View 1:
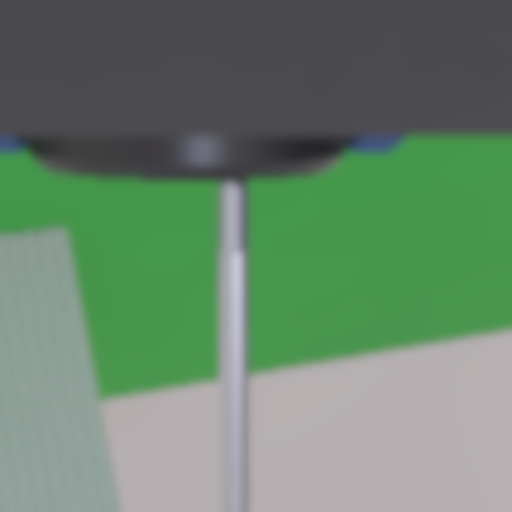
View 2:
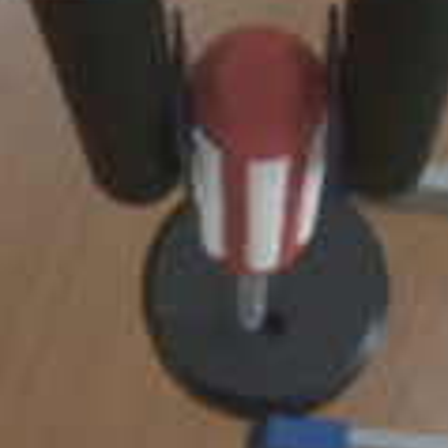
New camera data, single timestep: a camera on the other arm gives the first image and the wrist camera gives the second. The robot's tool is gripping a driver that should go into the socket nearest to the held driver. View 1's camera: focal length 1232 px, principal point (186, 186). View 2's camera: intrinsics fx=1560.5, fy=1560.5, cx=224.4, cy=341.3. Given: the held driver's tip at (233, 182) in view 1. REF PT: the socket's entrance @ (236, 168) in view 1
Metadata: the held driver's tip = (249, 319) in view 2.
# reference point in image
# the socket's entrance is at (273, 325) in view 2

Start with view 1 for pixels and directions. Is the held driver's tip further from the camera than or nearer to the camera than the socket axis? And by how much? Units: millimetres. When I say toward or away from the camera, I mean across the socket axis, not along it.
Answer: further, 4 mm
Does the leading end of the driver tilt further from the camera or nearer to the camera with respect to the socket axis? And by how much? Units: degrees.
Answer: 0°
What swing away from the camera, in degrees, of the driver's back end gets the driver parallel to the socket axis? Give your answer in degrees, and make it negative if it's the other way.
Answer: 0
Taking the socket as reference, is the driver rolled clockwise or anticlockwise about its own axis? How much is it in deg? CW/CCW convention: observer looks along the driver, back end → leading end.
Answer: Hard to tell from this view: probably between 7° clockwise and 29° anticlockwise. I'd look again from closer, or from another side.
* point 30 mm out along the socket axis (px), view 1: (234, 375)
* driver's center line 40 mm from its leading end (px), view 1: (234, 449)
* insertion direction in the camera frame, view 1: [0.01, -0.99, -0.10]
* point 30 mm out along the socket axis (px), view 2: (276, 288)
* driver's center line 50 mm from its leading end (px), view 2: (252, 255)
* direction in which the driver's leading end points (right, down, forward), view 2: [0.01, 0.18, 0.98]
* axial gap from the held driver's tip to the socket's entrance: 2 mm
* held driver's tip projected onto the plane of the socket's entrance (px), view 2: (249, 322)
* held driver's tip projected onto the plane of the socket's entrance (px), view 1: (233, 166)
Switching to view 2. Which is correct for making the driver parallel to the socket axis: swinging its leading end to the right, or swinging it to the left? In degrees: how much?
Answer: 0°
